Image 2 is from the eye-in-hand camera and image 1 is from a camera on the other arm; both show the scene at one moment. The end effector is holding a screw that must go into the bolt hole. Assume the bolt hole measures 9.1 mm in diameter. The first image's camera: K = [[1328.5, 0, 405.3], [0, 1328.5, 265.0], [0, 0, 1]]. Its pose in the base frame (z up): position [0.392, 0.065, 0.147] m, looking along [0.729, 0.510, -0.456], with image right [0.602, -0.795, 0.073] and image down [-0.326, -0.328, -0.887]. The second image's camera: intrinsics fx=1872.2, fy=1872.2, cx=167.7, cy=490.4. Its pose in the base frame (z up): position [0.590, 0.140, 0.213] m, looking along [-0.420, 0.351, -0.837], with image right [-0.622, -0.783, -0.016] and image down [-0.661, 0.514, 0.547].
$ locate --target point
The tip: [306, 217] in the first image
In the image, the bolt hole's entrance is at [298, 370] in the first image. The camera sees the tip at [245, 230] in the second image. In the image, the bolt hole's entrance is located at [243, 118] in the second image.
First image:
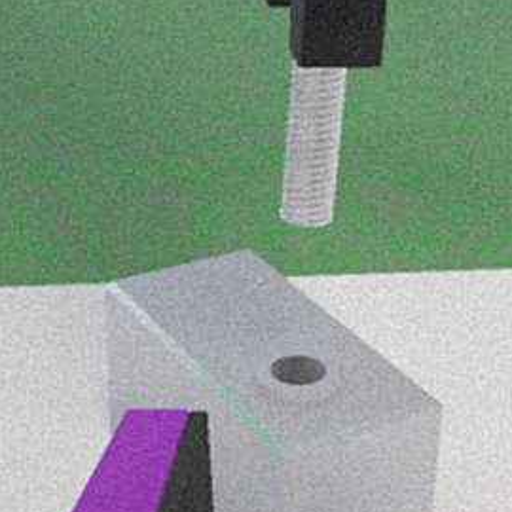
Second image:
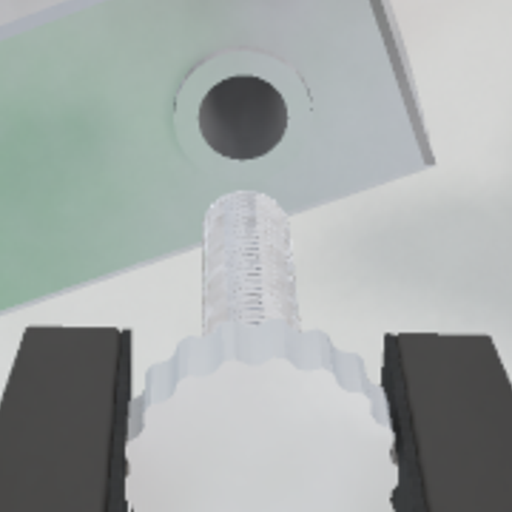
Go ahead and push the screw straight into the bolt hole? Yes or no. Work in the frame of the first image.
No. Tilt the screw's back end 2 degrees left, pivoting on its tip. Then guide it straight in.
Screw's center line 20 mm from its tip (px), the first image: [317, 91]
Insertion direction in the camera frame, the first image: [-0.07, 0.89, 0.46]
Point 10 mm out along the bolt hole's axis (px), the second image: [244, 157]
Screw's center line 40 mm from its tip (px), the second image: [258, 451]
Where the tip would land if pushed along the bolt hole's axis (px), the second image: [240, 115]
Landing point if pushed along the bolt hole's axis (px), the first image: [299, 369]
